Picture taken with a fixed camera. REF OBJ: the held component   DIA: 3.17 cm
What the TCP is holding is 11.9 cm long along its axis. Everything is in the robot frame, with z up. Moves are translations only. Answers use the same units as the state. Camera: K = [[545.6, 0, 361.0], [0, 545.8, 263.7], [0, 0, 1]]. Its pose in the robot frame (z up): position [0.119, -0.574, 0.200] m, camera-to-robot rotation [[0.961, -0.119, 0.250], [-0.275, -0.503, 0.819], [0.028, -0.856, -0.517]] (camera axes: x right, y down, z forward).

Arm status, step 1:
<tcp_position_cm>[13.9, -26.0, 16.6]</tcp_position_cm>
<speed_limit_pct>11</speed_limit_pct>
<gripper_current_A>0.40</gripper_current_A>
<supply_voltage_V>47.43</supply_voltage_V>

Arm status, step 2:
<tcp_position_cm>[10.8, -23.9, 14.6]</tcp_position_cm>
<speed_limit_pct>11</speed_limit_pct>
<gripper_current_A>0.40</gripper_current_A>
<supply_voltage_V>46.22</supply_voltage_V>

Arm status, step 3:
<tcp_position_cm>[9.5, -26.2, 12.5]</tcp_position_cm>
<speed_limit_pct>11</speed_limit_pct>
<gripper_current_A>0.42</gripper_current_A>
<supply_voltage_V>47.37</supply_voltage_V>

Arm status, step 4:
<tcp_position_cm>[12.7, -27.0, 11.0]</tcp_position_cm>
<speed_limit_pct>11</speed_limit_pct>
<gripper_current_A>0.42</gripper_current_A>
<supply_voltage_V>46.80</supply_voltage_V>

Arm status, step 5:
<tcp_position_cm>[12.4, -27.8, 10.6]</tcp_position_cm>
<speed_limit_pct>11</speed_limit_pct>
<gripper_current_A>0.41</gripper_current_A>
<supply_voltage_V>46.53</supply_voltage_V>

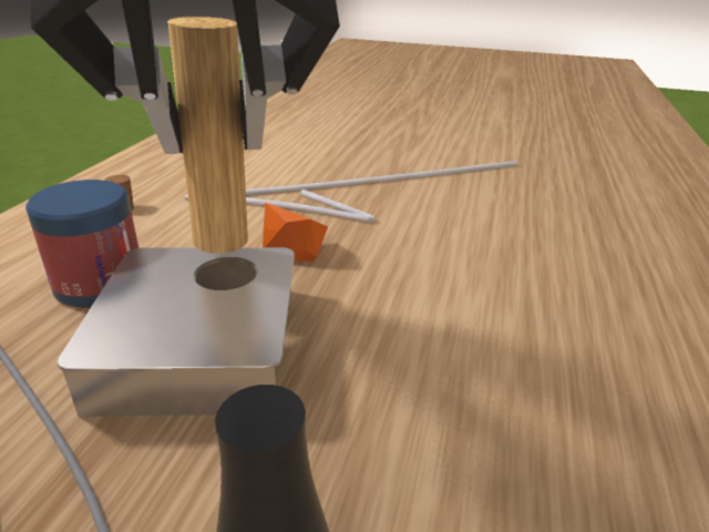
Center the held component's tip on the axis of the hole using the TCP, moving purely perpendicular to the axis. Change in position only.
[0.0, -1.8, 0.0]

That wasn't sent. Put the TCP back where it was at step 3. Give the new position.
[9.5, -26.2, 12.5]

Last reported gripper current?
0.41 A
